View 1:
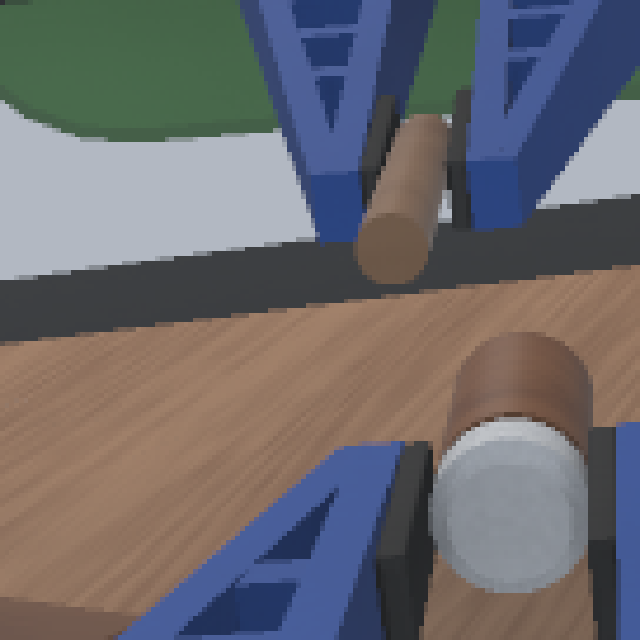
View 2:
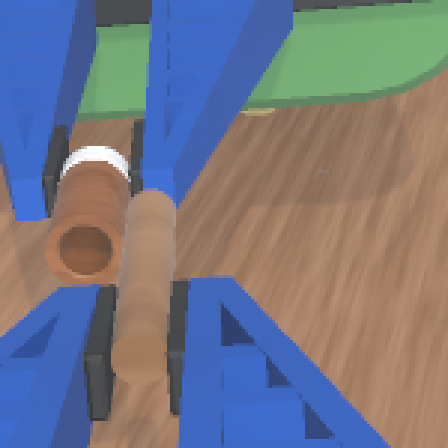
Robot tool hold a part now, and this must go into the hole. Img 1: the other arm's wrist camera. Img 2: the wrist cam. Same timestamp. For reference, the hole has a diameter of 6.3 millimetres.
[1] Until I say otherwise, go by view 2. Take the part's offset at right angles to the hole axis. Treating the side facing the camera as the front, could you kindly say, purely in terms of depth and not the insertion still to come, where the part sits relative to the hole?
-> In front of it
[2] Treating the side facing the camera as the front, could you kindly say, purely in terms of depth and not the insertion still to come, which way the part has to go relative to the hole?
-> Toward the back
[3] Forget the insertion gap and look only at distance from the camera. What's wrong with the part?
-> Too close to the camera.
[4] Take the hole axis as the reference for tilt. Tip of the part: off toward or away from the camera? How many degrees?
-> Away, 2°
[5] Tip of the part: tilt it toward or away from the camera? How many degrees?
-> Toward, 2°
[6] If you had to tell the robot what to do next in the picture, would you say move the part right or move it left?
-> I'd say move it left.
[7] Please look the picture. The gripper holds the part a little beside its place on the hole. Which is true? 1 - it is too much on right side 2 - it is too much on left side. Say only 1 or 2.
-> 1
